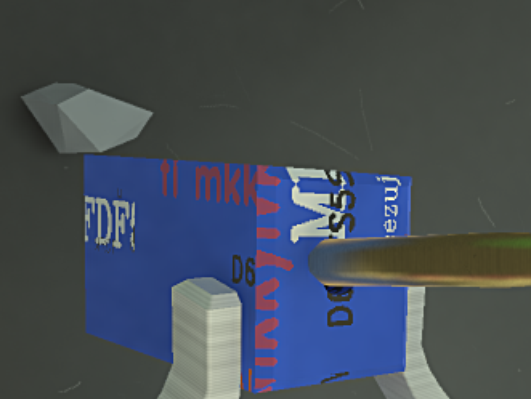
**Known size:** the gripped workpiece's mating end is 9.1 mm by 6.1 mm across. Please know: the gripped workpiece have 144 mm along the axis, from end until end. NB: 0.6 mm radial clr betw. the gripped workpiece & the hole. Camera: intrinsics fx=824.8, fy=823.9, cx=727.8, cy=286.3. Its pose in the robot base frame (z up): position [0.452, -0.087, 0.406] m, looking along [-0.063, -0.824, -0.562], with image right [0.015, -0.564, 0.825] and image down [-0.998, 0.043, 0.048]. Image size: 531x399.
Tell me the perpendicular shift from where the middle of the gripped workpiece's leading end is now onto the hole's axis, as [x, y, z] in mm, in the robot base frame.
[-2.0, -6.1, -0.2]

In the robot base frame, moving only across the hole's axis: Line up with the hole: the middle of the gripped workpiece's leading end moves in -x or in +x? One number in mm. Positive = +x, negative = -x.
-2

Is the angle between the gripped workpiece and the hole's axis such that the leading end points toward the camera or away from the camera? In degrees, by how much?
2° toward

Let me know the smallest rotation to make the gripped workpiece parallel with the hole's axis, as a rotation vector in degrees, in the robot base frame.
[-3, -6, 0]

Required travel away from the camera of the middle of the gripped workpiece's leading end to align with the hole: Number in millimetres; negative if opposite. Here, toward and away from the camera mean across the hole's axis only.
6

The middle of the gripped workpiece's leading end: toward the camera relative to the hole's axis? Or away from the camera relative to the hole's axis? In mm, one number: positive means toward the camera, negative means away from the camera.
6

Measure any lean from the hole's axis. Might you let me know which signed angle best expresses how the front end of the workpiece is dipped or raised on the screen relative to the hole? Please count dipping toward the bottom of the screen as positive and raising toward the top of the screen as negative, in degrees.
+6°
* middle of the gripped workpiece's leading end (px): (317, 262)
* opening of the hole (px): (340, 270)
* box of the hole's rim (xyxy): [322, 246, 356, 295]
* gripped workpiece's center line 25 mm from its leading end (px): (400, 261)
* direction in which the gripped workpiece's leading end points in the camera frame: [-0.86, -0.01, 0.52]
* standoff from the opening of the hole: 2 mm
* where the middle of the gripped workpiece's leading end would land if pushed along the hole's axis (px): (311, 261)
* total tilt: 7°
